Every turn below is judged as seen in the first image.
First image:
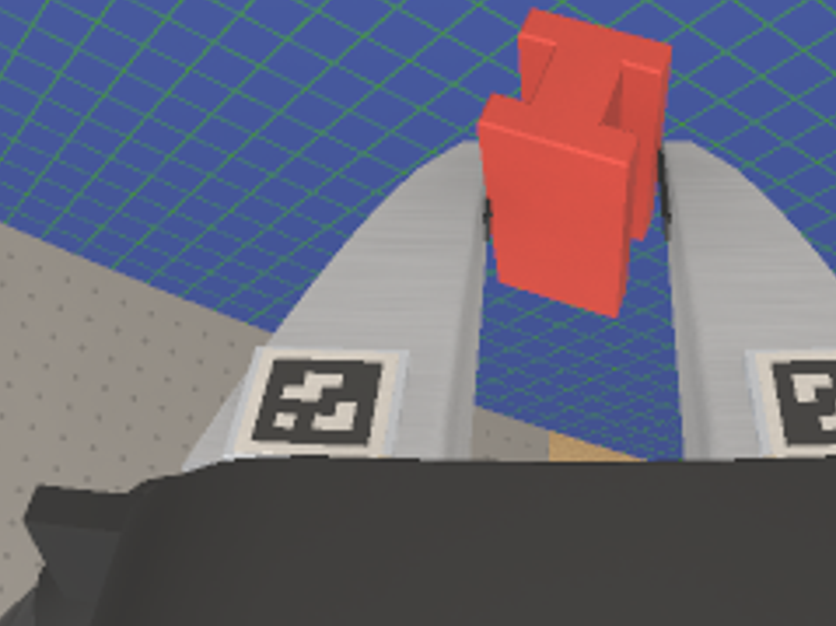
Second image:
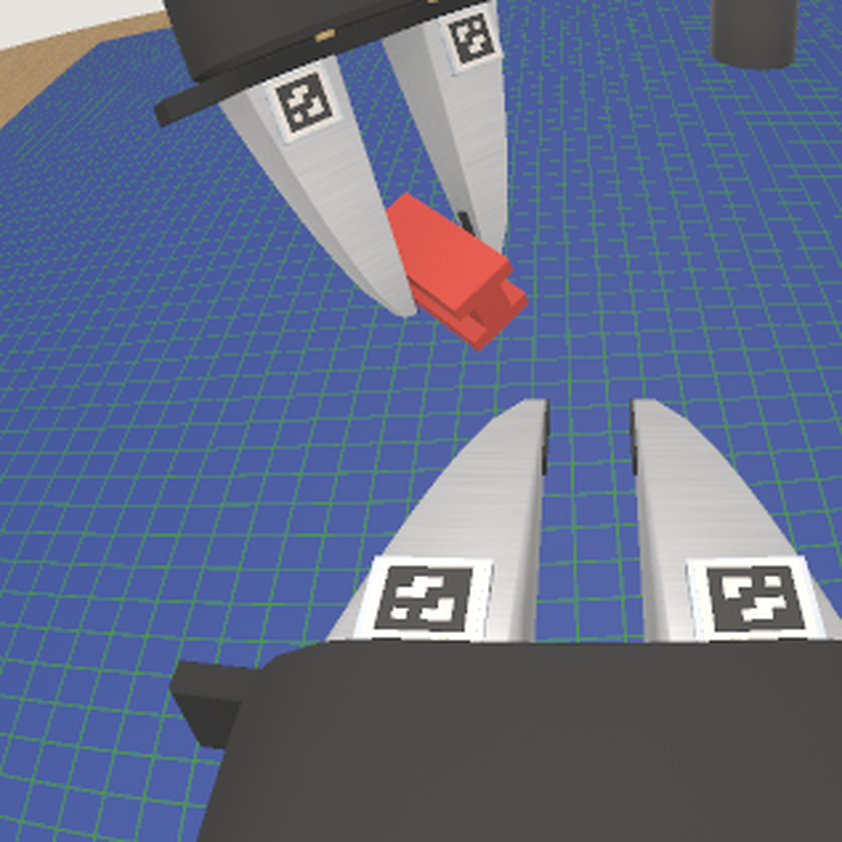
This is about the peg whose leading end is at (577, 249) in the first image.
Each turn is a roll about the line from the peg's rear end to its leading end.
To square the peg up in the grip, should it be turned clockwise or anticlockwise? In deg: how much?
19 degrees anticlockwise
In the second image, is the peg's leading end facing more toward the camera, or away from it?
toward
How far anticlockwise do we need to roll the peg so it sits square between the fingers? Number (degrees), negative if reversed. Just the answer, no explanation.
19
